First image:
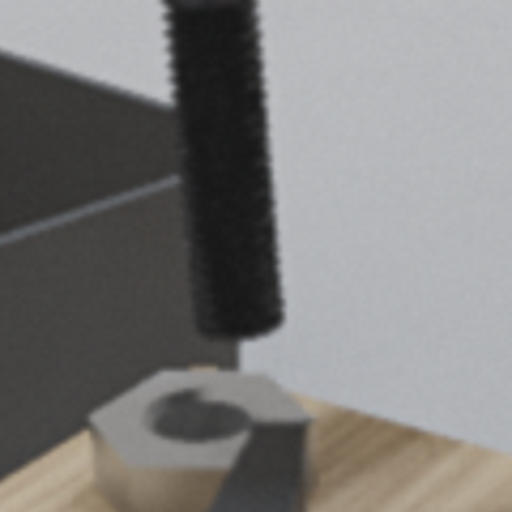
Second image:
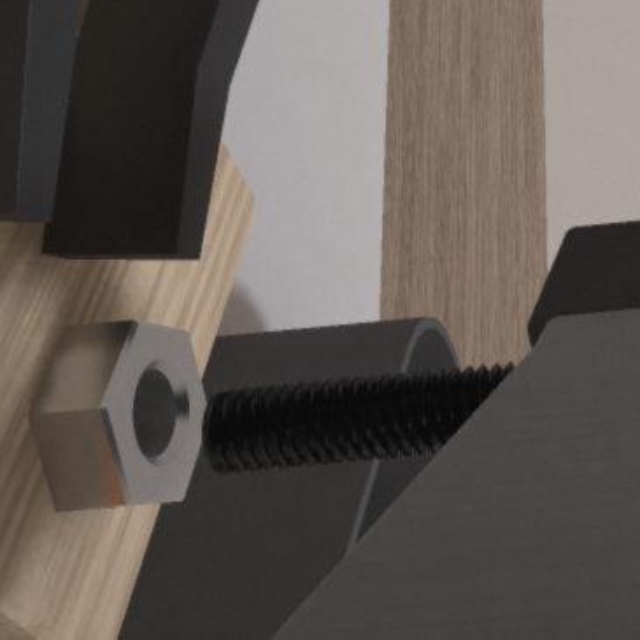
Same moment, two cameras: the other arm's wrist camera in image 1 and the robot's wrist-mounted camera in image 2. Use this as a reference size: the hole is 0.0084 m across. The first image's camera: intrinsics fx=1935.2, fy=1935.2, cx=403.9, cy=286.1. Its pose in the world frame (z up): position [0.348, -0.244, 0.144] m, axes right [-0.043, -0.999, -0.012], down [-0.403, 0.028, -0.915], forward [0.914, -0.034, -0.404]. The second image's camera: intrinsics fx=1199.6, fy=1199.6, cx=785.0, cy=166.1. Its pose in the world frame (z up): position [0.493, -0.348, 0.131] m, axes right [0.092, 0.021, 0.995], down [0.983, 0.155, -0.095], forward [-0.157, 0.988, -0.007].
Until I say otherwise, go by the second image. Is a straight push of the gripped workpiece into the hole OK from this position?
Not yet. Tilt the gripped workpiece's rear end 2 degrees nearer to the camera, pivoting on its tip. Shift the gripped workpiece 2 mm toward the top of the picture and 3 mm further from the camera. Then slide it straight in.
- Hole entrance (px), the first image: x=202, y=414
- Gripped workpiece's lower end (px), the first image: x=239, y=324
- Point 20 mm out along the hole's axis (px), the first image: x=188, y=191
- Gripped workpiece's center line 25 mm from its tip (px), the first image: x=213, y=35
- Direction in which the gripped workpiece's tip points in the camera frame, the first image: [0.05, 0.91, 0.40]
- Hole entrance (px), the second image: x=162, y=412
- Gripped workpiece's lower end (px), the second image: x=219, y=431
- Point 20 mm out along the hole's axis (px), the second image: x=370, y=392
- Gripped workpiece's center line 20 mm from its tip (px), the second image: x=436, y=411
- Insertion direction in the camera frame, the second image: [-1.00, 0.09, 0.01]
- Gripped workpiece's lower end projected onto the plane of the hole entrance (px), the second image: x=143, y=438
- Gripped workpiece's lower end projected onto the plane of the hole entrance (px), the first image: x=243, y=400
